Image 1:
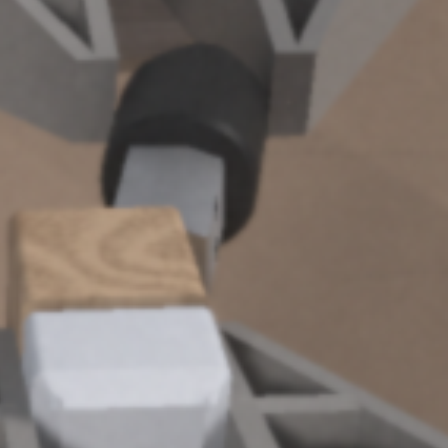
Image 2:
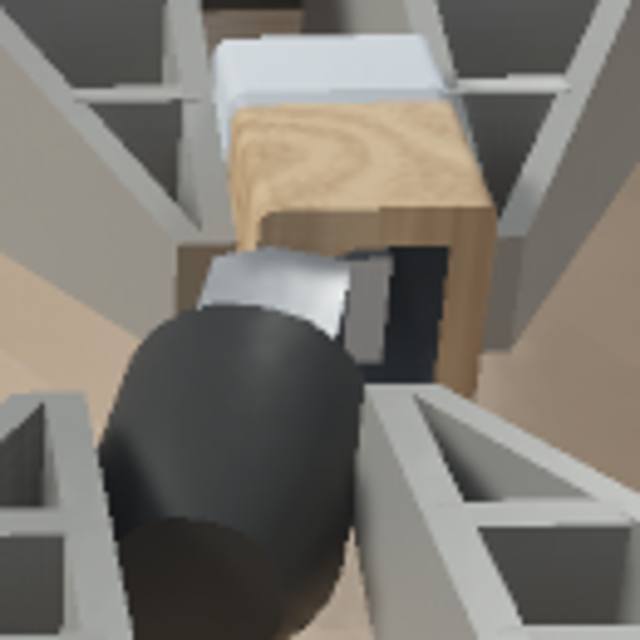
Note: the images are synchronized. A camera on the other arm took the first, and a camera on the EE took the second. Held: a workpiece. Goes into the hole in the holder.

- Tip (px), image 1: (160, 266)
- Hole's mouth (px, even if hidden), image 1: (90, 288)
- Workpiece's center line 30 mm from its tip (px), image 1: (199, 87)
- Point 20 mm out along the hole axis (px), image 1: (65, 171)
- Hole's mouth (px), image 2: (368, 318)
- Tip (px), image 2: (273, 313)
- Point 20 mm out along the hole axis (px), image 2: (429, 519)
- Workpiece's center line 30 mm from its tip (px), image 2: (192, 597)
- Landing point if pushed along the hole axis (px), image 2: (271, 303)
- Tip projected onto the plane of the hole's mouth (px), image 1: (162, 273)
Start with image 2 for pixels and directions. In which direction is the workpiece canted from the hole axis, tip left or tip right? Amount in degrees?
Right, 12°
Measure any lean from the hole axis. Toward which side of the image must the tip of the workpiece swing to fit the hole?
Left
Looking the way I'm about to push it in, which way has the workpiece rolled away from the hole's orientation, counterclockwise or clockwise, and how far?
Clockwise, 5°.
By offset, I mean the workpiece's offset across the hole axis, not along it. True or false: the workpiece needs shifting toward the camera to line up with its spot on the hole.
False
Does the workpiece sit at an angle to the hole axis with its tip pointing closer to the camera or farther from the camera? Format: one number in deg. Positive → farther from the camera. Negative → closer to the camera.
7
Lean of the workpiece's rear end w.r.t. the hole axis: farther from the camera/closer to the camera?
Closer
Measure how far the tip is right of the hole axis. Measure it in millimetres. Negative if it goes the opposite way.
-4.8
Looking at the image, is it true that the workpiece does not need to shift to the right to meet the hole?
No
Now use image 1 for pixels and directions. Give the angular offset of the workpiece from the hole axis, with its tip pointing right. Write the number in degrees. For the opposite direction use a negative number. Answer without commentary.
-15
